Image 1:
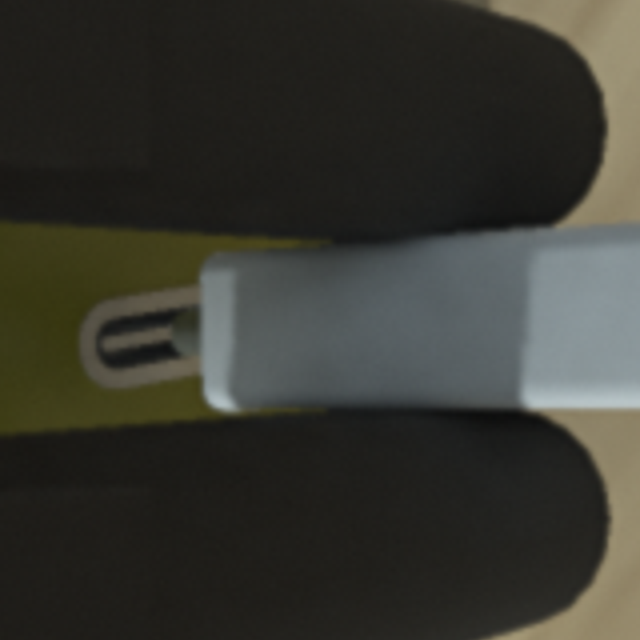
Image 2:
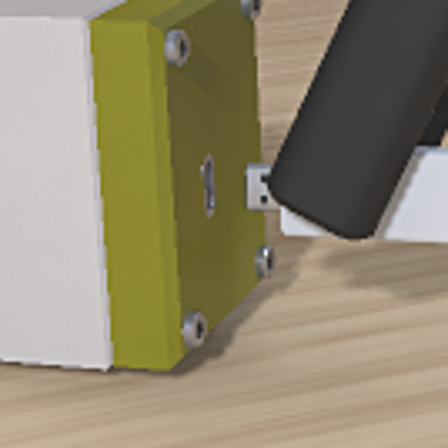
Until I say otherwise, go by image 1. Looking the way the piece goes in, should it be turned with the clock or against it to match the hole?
Against it
